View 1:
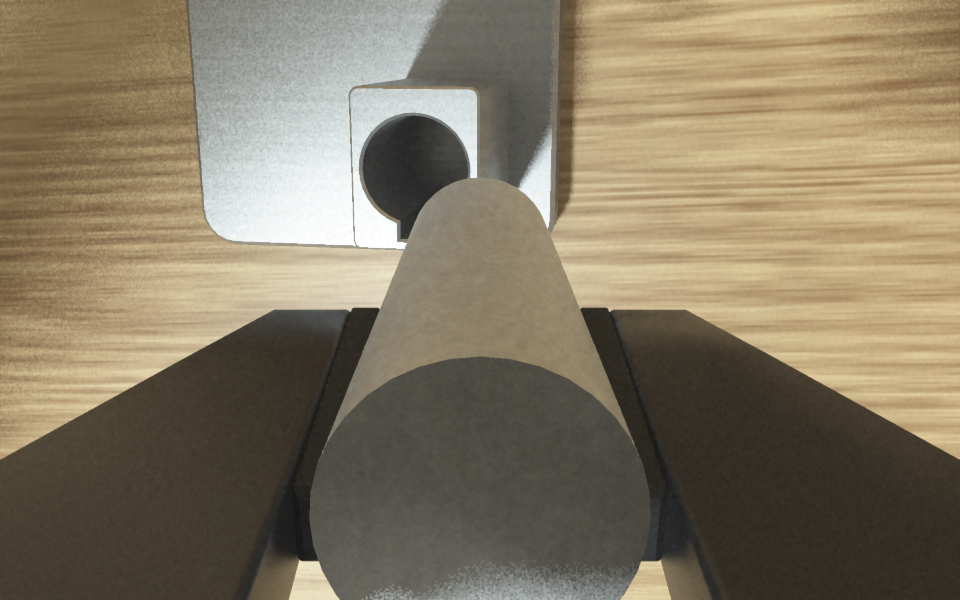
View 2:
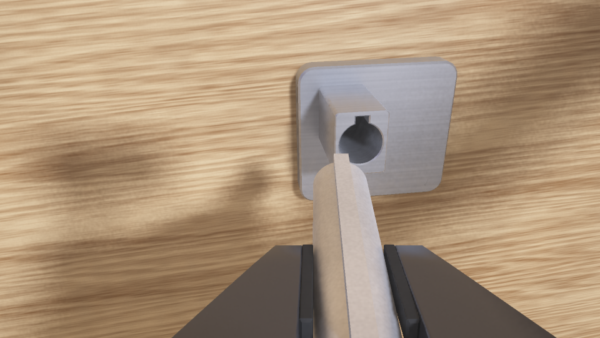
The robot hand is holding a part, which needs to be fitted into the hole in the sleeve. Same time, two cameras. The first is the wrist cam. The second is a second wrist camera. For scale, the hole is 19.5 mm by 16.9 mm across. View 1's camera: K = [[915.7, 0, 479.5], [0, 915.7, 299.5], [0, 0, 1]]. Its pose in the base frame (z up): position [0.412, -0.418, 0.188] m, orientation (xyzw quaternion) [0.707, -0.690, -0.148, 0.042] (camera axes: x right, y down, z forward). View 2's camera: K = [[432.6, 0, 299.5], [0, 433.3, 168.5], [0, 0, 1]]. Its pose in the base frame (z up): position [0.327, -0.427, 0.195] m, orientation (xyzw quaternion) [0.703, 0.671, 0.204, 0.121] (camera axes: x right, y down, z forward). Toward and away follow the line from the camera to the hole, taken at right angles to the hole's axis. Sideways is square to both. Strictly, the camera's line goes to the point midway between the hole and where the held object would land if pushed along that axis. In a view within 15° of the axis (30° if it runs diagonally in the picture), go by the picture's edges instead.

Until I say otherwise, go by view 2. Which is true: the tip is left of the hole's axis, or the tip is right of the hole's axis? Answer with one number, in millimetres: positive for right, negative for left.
-12.7

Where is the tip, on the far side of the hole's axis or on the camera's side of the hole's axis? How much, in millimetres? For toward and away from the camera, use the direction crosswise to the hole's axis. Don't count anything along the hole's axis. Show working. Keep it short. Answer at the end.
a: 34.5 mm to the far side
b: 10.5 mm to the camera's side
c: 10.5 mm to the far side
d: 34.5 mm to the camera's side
View 2: tip at (340, 186), hole at (361, 144)
View 1: tip at (480, 246), hole at (414, 170)
Let g be the gap along the axis, d the offset away from view 2's camera, and s the offset to the right in view 2
s ≈ -12.7 mm
In view 2 it looks 7.1 mm out along the axis: 0.47 g + 0.88 d + 0.07 s = 7.1
In view 1 it looks 11.3 mm across the axis (down is positive): -1.0 d - 0.06 s = 11.3
Solving: g = 36.7 mm, d = -10.5 mm
Final answer: b

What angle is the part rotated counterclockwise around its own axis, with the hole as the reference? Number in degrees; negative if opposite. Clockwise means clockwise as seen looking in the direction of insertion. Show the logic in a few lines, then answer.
Across its tip, its midline runs from (313, 186) to (367, 185)
Matched to the hole, that would run from (313, 186) to (367, 185)
So it's rolled about 0°
Final answer: 0
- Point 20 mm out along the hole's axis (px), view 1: (381, 189)
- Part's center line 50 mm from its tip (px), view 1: (480, 401)
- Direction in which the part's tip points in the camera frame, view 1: [0.00, -0.25, 0.97]
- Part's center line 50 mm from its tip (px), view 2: (354, 314)
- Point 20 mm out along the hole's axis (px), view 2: (376, 167)
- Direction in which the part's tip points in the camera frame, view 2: [0.03, -0.46, 0.89]
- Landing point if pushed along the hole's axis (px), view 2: (319, 138)
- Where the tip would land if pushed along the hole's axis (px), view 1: (516, 196)

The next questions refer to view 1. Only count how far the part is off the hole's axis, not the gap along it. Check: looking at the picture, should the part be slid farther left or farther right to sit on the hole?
Farther left
